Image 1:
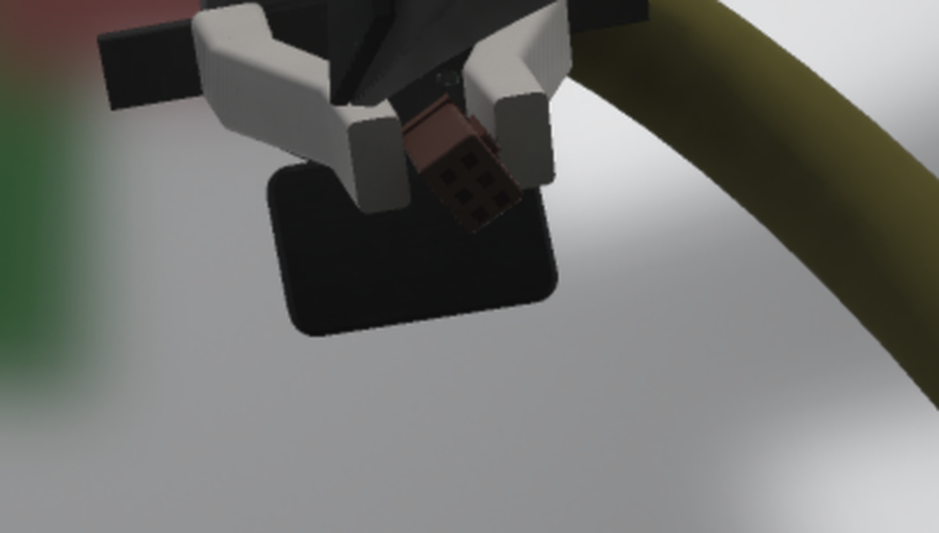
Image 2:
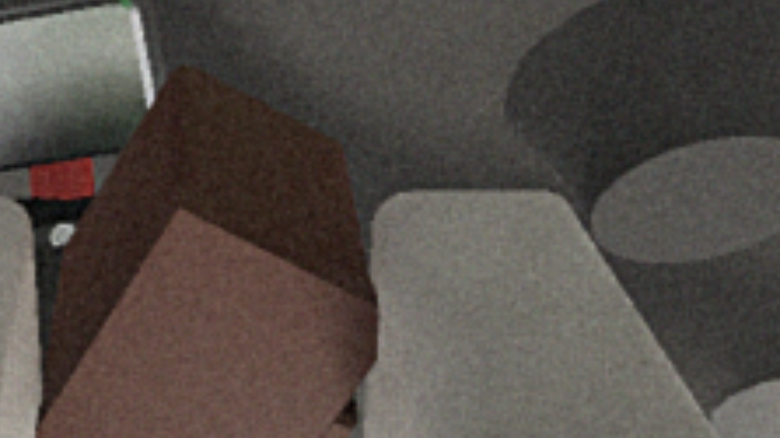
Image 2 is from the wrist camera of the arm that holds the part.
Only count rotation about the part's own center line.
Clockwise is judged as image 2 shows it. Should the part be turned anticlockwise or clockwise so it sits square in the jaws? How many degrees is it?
30 degrees anticlockwise

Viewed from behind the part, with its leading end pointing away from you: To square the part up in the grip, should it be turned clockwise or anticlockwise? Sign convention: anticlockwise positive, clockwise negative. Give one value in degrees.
30

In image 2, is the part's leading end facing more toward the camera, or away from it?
away
